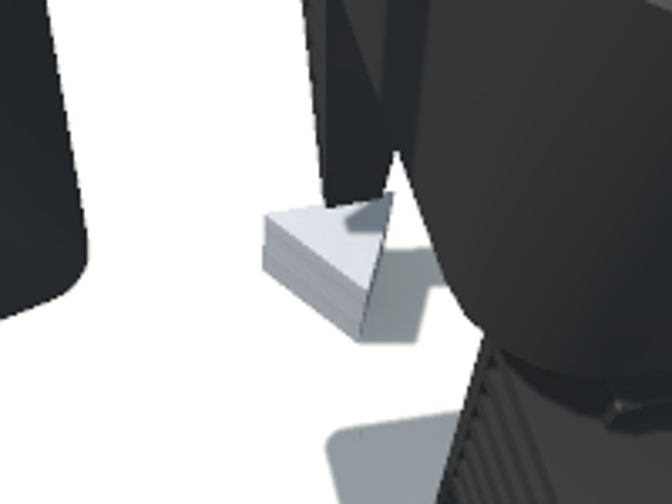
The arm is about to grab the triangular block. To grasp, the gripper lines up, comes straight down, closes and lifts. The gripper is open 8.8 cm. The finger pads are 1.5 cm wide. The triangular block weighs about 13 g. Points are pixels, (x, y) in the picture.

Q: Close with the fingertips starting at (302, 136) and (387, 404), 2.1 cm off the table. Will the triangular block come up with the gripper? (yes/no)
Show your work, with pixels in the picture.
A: Way in: clear.
The fingers overlap it by 0.6 cm from their tips.
Width at the pads: 2.8 cm
Once gripped, the pads press on it head-on.
Weight: about 13 g
Center of mass: (338, 260), 0.4 cm horizontally from the middle of where it's gripped
The pads can hold that.
Answer: yes
